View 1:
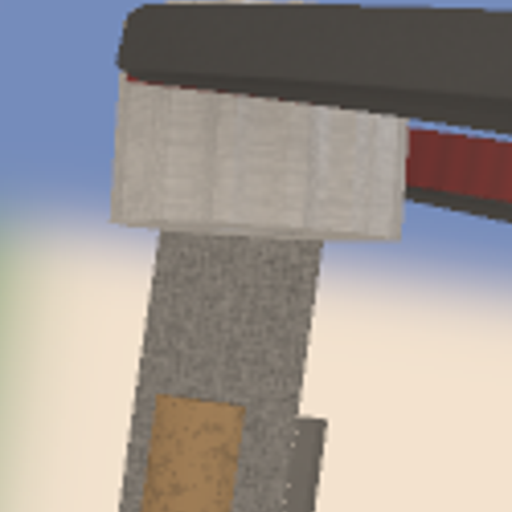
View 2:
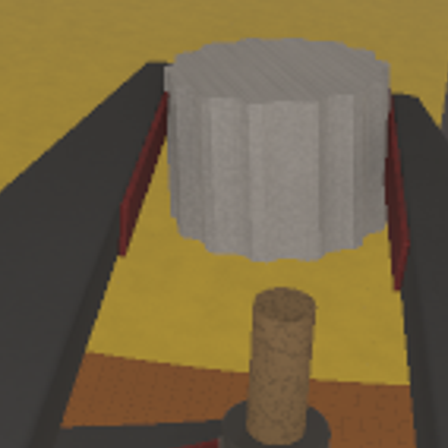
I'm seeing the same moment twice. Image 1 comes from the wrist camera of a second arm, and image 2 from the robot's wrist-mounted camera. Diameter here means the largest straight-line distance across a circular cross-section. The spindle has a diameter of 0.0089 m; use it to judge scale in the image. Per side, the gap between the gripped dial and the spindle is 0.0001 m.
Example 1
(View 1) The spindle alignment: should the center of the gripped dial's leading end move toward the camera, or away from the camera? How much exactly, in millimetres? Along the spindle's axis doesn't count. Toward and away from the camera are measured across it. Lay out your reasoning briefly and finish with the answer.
View 1: leading end at [255, 231], spindle at [201, 400]
View 2: leading end at [279, 212], spindle at [284, 304]
Let g be the gap along the axis, d the offset away from view 1's camera, and s the offset to the right in view 1
s ≈ 2.8 mm
In view 1 it looks 17.0 mm out along the axis: 1.0 g + 0.03 d = 17.0
In view 2 it looks -1.6 mm across the axis (right is positive): 0.94 d + 0.33 s = -1.6
Solving: g = 17.1 mm, d = -2.7 mm
=> away, 2.7 mm
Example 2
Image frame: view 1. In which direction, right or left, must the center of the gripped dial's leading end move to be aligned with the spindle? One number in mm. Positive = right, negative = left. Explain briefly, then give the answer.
Leading end at [255, 231], spindle at [201, 400]
Gap along the axis ≈ 17.1 mm
Pushed straight on, it lands at [230, 405]
Its miss has a component of 29.1 px right
Scale that way ≈ 10.26 px/mm
Offset = 29.1 / 10.26 = 2.8 mm
=> -2.8
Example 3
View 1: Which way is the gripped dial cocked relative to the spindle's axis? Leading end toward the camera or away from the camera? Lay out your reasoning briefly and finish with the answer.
If it were straight, the gripped dial would be seen about 96° from end-on
It's seen about 93° from end-on
Its rear end leans 96 - 93 = 3° toward the camera, so its leading end points away from the camera
=> away
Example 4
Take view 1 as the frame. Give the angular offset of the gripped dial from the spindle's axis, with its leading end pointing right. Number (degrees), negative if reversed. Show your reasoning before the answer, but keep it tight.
Leading end at [255, 231]
10 mm back along its center line: [262, 130]
If it were straight, that would be at [270, 132]
The difference has a component of 8.6 px left
At about 10.29 px/mm, that's 8.6 / 10.29 = 0.8 mm
Its rear end leans asin(0.8 / 10) = 5° that way, so its leading end points right
=> 5
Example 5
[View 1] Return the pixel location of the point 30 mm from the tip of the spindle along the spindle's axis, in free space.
[245, 104]
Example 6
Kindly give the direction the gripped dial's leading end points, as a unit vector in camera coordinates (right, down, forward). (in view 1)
[-0.06, 0.99, 0.09]
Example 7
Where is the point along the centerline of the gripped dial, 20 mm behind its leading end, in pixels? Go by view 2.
[277, 67]
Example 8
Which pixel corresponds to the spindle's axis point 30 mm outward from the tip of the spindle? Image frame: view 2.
[300, 113]
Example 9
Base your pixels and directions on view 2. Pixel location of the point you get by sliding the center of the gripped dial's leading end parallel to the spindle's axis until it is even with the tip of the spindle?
[272, 317]
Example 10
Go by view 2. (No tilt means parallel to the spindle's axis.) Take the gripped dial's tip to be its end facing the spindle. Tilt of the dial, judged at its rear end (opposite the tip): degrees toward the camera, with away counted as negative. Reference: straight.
-3°
